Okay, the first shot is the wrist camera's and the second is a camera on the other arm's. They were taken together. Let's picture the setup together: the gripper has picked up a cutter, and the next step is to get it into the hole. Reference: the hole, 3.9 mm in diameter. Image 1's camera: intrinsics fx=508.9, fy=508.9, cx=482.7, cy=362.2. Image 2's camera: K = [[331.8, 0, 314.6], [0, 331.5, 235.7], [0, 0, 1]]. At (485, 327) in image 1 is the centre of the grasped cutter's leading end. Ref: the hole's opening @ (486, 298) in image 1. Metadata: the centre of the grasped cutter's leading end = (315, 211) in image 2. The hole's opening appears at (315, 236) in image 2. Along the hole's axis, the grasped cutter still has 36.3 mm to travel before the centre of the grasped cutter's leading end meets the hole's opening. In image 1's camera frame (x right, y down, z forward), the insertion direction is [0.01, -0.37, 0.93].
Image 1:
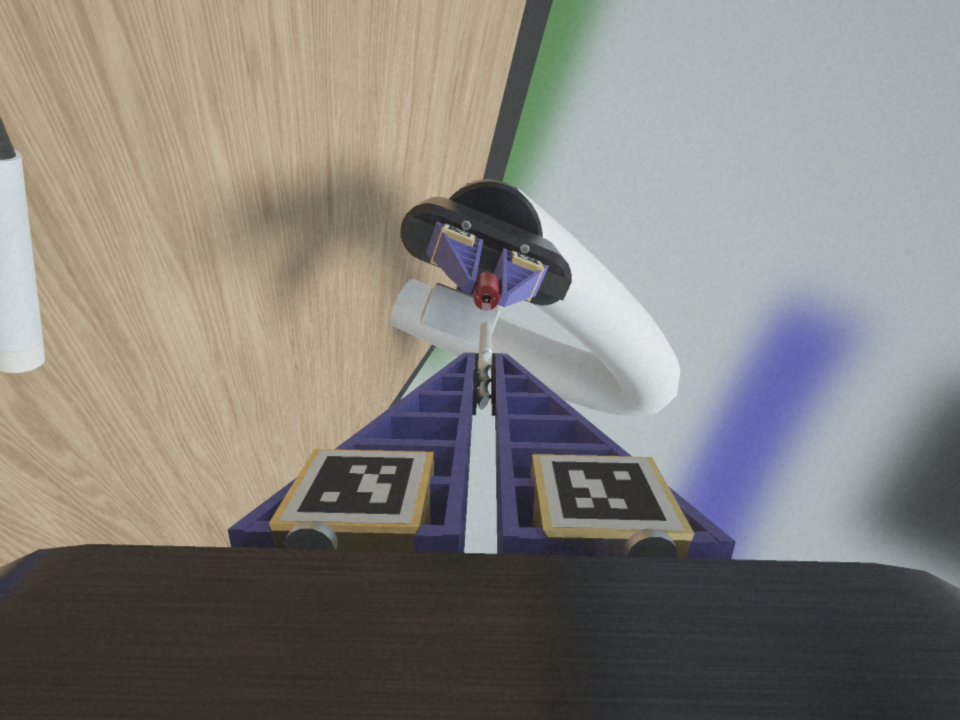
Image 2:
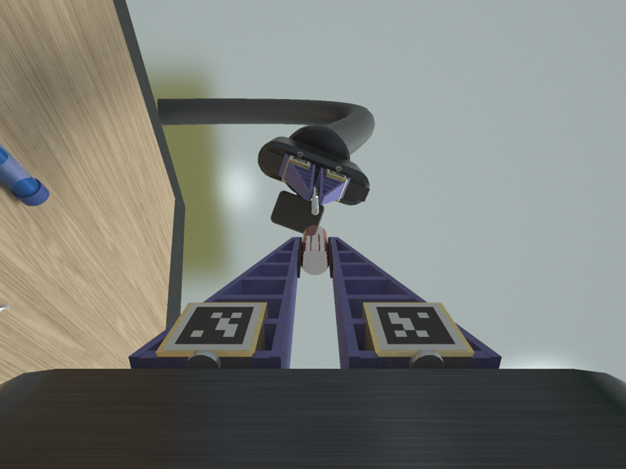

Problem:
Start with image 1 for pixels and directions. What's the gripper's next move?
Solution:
It's lined up and straight, so push it straight in.
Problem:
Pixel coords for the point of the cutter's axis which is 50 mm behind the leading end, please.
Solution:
(484, 394)
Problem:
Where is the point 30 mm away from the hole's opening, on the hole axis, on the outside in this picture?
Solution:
(485, 321)
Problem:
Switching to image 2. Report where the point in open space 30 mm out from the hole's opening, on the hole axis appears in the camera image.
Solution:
(315, 215)
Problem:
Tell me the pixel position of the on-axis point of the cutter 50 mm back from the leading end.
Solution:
(315, 190)
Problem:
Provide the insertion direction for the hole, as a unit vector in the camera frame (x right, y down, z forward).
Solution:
[0.00, 0.35, -0.94]
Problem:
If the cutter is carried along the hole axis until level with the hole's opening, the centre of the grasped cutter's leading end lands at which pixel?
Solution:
(315, 236)
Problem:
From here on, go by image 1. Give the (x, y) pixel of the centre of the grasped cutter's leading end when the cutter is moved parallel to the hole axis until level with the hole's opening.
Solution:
(486, 298)
